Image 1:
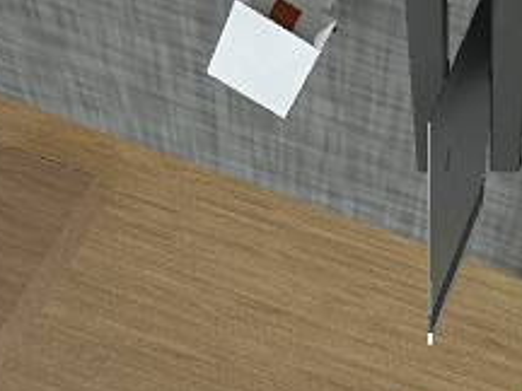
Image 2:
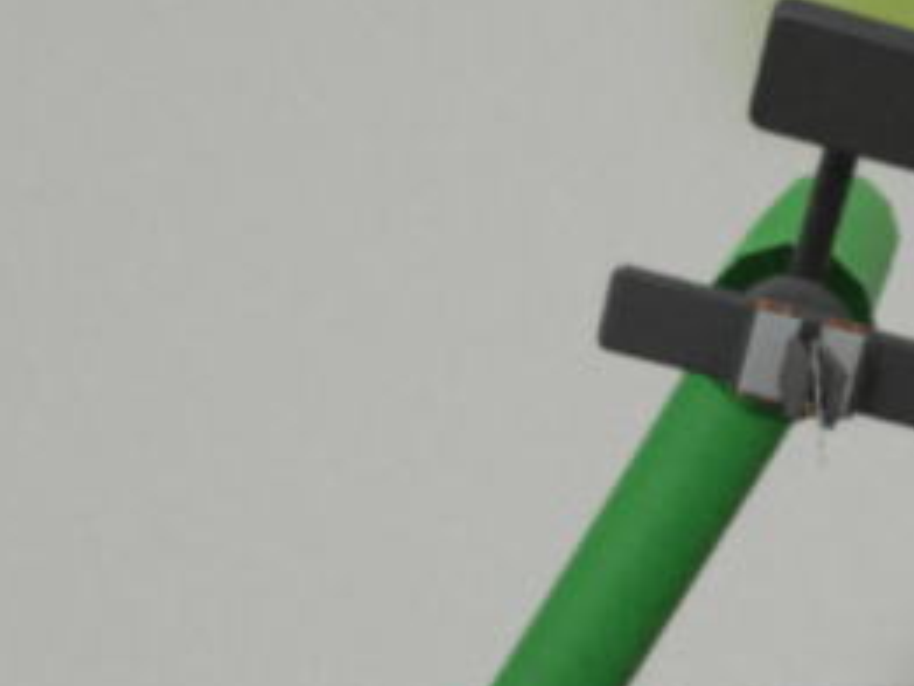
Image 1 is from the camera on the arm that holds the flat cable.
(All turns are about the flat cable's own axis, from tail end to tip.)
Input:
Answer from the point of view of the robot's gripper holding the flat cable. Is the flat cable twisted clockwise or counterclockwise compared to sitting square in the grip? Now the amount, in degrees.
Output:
19° clockwise
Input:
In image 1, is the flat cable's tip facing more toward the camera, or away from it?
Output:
Away
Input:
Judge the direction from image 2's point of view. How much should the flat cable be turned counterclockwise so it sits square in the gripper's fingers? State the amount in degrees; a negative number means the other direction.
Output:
-19
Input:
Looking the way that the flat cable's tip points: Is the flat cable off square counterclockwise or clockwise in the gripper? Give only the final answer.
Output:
Clockwise
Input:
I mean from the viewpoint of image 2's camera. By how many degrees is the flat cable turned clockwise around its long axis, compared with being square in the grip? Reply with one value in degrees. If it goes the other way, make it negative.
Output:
-19
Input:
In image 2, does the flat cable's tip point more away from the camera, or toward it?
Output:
Toward
